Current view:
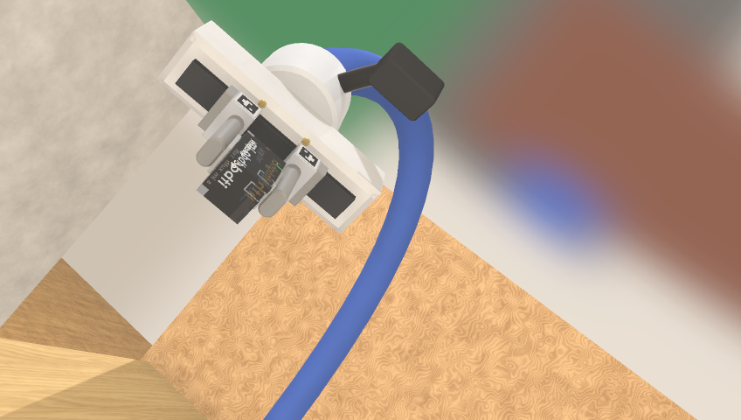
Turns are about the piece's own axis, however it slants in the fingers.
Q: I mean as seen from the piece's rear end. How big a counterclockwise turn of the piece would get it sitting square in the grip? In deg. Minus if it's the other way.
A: -0.9
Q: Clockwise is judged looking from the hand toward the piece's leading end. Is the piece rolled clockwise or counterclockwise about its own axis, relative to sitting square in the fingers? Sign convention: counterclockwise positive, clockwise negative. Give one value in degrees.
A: 0.9
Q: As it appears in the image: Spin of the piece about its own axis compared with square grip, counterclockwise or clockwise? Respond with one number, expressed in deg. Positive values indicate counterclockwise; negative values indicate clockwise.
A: -0.9
